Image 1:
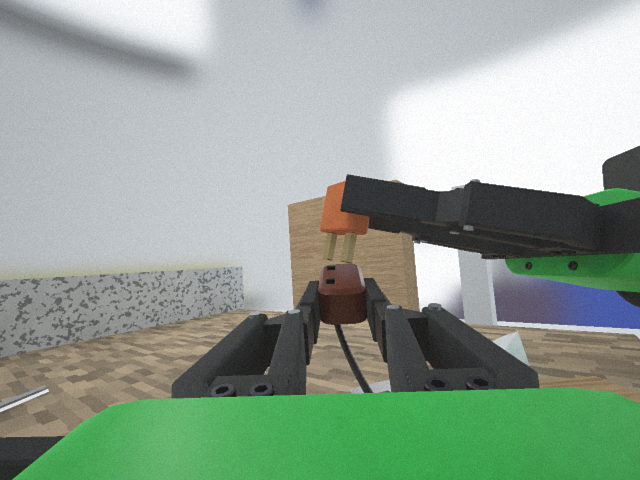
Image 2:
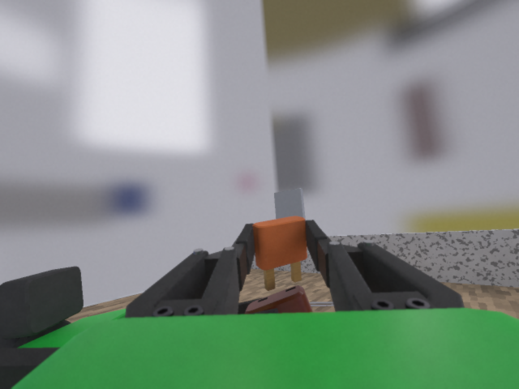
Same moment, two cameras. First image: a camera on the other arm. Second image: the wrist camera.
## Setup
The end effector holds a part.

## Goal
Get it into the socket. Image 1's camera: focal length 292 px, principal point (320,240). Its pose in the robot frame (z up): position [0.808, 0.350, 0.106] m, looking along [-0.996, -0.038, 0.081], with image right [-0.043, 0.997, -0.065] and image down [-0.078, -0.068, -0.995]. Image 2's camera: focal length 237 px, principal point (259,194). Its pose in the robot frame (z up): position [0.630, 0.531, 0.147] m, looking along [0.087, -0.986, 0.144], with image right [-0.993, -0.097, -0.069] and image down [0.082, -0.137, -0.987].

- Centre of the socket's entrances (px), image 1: (330,274)
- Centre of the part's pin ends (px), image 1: (336,261)
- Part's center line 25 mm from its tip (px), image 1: (343,220)
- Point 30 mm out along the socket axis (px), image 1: (327,222)
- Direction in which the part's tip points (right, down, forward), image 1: [-0.18, 0.98, -0.08]
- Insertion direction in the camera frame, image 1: [0.07, 0.97, 0.22]
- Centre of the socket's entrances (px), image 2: (276,294)
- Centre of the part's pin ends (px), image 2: (283,284)
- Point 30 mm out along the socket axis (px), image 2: (261,255)
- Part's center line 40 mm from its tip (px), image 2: (280,230)
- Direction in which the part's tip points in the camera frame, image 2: [0.08, 0.99, 0.10]
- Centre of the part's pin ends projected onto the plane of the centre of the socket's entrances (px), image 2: (286,291)
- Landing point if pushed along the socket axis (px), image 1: (336,269)
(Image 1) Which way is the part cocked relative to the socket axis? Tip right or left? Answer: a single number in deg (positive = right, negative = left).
-14
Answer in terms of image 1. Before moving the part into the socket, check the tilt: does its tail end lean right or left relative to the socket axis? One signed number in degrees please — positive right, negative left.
14
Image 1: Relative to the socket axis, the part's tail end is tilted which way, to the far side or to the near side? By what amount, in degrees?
Far side, 19°
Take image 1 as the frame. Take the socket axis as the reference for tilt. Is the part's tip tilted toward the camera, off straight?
Yes.
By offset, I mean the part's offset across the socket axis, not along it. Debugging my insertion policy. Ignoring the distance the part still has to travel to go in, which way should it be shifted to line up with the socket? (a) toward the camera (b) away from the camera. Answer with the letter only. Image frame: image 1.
a
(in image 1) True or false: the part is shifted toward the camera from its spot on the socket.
False
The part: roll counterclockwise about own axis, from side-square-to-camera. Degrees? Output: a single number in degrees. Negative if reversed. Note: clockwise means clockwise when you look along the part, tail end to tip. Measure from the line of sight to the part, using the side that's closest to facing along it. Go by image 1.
30
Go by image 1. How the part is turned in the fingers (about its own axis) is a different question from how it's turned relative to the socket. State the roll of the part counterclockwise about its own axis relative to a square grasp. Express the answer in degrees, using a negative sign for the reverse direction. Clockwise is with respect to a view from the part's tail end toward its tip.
29
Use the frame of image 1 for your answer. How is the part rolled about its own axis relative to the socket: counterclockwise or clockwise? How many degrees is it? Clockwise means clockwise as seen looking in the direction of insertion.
Counterclockwise, 29°
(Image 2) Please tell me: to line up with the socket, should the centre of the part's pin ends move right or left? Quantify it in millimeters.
Left, 7.3 mm
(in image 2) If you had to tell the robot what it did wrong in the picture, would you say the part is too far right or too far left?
I'd say it's too far right.
